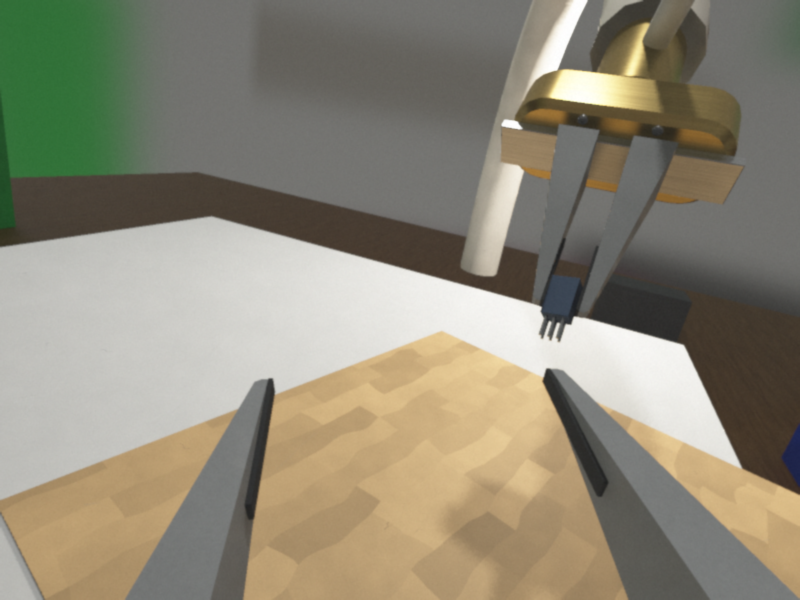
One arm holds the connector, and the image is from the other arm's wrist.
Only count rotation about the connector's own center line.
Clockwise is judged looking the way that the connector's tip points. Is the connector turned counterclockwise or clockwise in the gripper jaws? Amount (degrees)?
Clockwise, 17 deg
